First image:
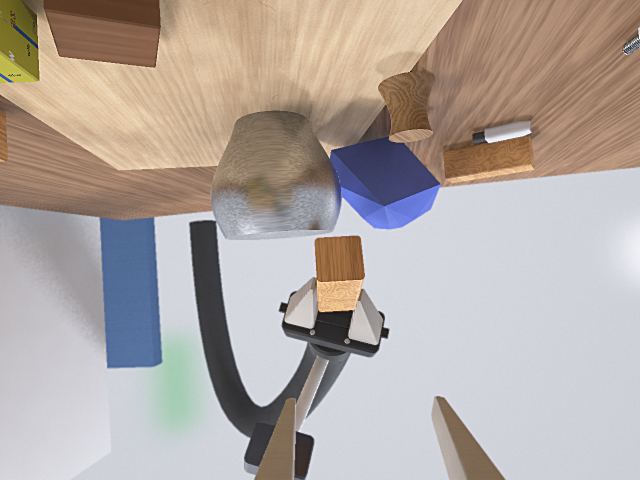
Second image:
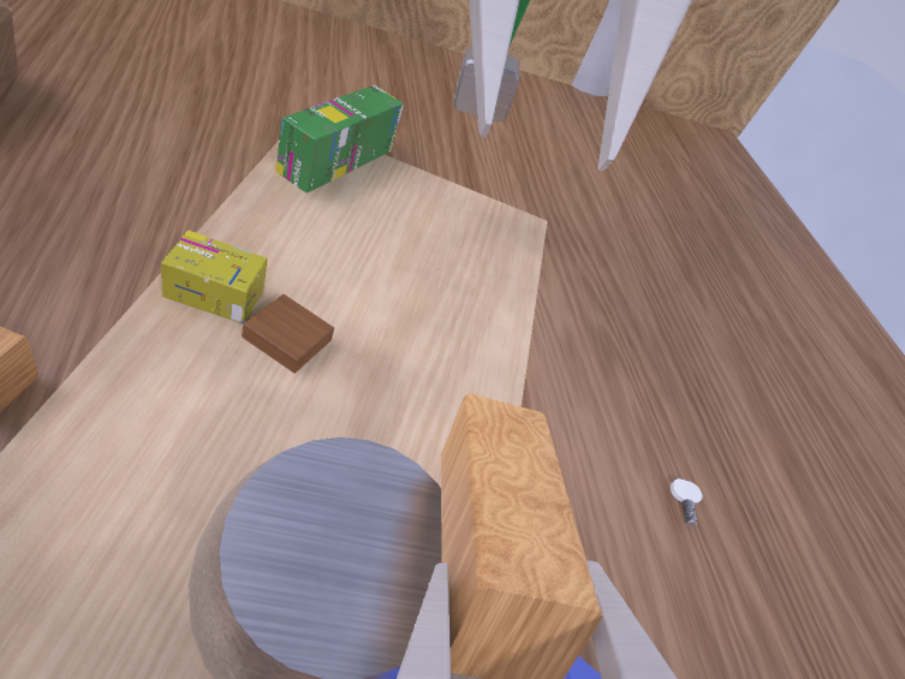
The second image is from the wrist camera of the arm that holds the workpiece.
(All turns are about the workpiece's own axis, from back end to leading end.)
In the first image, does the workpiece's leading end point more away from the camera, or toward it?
toward
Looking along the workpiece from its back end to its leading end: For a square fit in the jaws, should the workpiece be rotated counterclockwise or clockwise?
counterclockwise
